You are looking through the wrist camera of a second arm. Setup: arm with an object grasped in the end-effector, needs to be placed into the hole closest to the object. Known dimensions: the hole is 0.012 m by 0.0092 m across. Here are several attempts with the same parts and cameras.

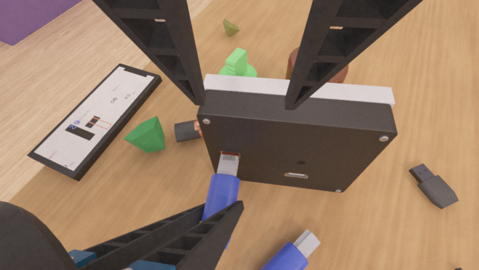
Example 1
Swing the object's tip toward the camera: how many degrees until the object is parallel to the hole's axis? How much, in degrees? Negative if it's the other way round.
0
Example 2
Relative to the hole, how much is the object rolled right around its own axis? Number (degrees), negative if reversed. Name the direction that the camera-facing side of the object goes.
0
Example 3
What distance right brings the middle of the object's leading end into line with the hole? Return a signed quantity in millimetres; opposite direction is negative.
0
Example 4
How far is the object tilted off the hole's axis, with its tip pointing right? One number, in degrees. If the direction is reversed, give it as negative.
0

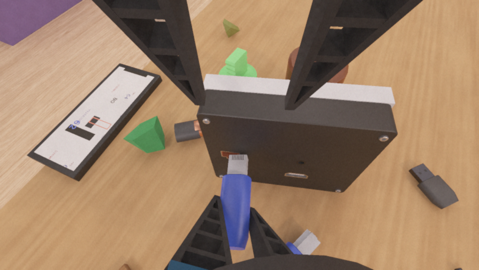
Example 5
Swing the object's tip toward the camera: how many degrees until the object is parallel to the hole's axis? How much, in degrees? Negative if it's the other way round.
+1
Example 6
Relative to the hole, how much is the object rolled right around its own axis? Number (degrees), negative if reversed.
-6
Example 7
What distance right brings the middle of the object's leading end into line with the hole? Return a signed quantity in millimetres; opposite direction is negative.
-6
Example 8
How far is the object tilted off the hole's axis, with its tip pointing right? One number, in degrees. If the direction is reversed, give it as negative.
-4

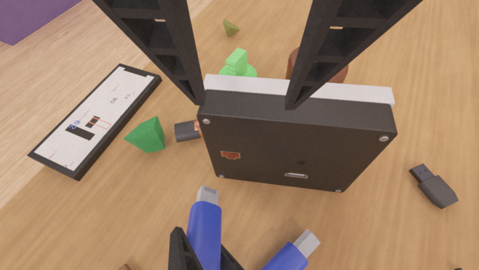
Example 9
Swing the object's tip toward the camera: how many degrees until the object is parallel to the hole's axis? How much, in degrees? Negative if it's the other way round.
+27
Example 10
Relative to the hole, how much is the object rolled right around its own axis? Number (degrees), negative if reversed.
+30
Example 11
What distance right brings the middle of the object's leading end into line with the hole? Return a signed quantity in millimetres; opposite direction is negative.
+9
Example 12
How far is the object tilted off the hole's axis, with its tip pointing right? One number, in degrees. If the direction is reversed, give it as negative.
-6

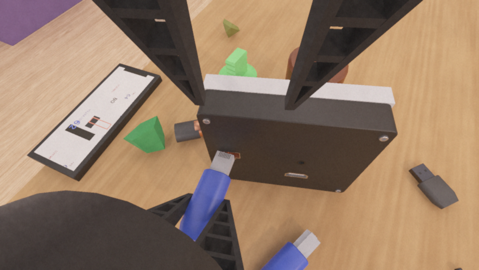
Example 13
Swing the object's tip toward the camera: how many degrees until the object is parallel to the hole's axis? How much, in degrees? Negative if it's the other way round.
-1
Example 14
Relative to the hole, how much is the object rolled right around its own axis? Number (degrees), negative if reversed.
0
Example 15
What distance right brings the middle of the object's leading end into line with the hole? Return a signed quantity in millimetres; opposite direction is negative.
+3
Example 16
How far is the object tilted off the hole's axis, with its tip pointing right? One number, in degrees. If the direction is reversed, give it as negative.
+10

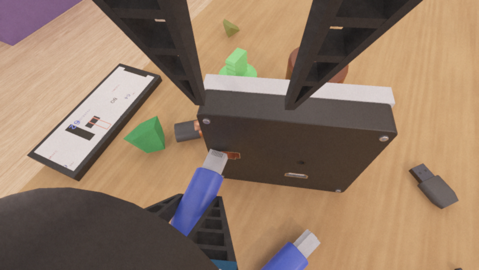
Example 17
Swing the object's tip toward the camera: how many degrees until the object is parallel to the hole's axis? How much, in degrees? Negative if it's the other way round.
-3
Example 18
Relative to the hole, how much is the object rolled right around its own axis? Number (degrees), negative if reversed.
-2
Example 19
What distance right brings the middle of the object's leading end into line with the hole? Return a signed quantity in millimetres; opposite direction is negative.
+7
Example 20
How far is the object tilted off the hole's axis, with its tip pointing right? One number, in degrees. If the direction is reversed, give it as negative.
+11

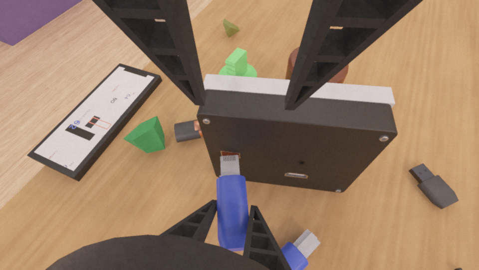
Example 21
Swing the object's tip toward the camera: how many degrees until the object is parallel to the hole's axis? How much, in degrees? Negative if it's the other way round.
+2
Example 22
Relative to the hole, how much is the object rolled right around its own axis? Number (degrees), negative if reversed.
+1
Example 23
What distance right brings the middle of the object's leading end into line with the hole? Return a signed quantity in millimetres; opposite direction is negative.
0
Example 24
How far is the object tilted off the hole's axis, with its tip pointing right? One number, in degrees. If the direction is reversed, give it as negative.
-13

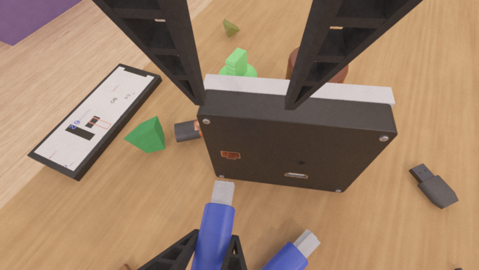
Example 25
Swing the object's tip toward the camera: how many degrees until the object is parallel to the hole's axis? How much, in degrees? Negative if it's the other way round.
0
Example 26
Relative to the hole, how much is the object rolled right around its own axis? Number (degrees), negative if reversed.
0
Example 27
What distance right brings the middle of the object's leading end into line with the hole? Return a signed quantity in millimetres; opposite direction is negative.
0
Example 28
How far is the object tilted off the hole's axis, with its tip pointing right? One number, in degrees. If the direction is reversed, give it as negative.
0

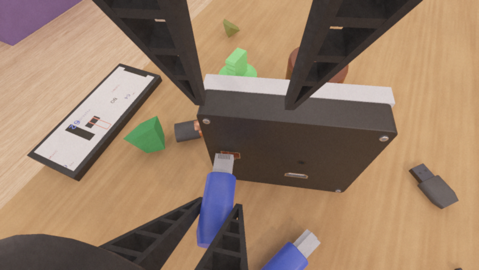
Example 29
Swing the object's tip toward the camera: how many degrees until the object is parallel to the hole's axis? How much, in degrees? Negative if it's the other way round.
+5
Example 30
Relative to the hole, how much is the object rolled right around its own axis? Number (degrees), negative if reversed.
+2
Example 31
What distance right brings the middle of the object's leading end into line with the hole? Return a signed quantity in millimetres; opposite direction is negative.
+3
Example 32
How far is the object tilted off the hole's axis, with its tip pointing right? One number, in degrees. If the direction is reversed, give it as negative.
-3
